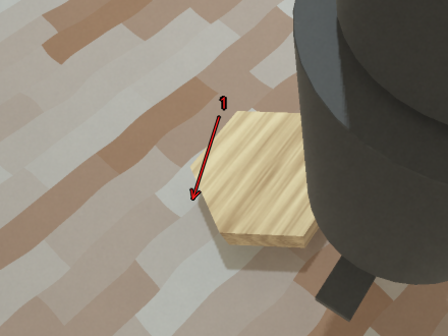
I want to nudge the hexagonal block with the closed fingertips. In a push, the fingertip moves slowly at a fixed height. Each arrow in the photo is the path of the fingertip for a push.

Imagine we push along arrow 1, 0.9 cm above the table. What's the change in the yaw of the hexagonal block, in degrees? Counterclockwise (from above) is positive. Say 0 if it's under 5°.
16
